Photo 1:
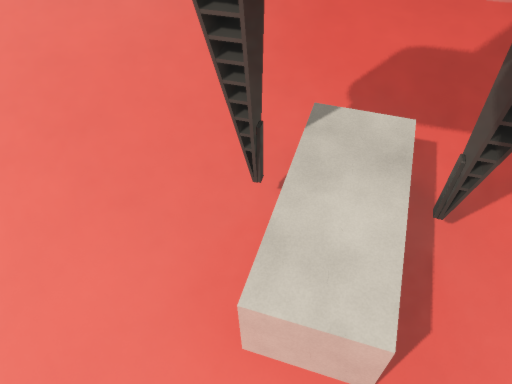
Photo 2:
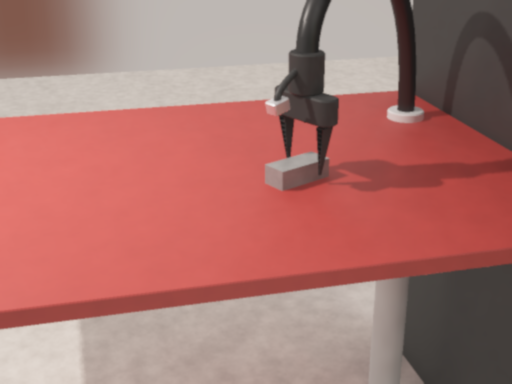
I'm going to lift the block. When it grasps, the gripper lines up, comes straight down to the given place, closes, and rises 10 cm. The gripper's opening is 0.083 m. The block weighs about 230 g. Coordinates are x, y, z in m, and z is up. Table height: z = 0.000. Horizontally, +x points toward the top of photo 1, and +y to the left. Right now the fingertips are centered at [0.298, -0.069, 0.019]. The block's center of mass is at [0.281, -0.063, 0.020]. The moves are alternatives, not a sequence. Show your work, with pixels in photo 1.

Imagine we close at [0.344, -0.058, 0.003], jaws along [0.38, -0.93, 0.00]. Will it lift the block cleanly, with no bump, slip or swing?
Open fingertips: [245, 175] and [370, 138]
Their height above the table: 0.003 m
Way in: clear.
The fingers overlap it by 0.036 m from their tips.
They meet a corner or a slope.
That's too steep for friction to hold.
Answer: No.

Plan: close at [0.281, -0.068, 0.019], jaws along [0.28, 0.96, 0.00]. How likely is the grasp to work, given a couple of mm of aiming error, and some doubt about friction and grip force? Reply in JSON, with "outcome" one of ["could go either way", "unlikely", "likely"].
Open fingertips: [261, 205] and [443, 244]
Their height above the table: 0.019 m
Way in: clear.
The fingers overlap it by 0.020 m from their tips.
Width at the pads: 0.052 m
Once gripped, the pads press on it head-on.
Weight: about 230 g
Center of mass: [337, 222], 0.001 m horizontally from the middle of where it's gripped
The pads can hold that.
Answer: {"outcome": "likely"}

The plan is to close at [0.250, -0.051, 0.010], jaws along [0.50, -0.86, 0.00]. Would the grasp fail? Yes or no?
Open fingertips: [230, 344] and [389, 252]
Their height above the table: 0.010 m
Way in: a finger hits the block at [407, 213].
Answer: Yes

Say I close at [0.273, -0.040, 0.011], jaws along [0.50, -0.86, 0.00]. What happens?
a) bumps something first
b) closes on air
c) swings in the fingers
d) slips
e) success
Open fingertips: [207, 289] and [358, 211]
Their height above the table: 0.011 m
Way in: a finger hits the block at [368, 168].
Answer: a

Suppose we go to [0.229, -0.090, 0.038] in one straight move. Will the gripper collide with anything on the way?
Path of the gripper's tip: [343, 196] to [446, 310]
Height above the table: 0.019 m to 0.038 m
After 0.028 m, a finger hits the block at [279, 194].
Answer: Yes

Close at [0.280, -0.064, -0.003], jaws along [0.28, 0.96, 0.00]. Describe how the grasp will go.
Open fingertips: [253, 234] and [419, 272]
Their height above the table: -0.003 m
Way in: a finger hits the table at [424, 274].
Answer: A finger hits the table on the way in.
